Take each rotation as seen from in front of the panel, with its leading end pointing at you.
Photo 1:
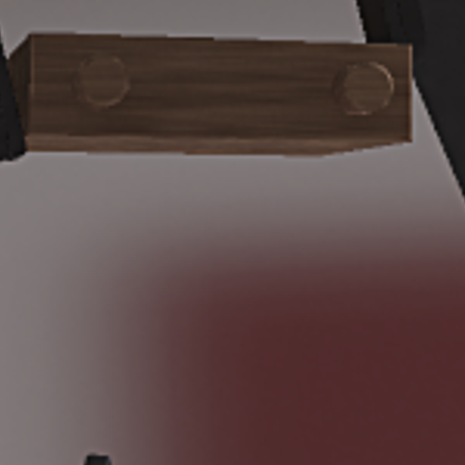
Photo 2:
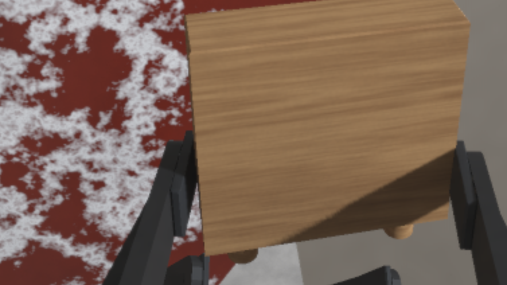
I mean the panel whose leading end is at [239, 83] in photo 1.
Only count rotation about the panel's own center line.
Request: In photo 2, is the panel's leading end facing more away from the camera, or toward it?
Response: Away

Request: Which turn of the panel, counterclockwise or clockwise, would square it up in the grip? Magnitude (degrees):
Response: Counterclockwise, 14.2 deg

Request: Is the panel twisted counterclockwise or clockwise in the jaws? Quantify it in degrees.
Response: Clockwise, 14.2 deg
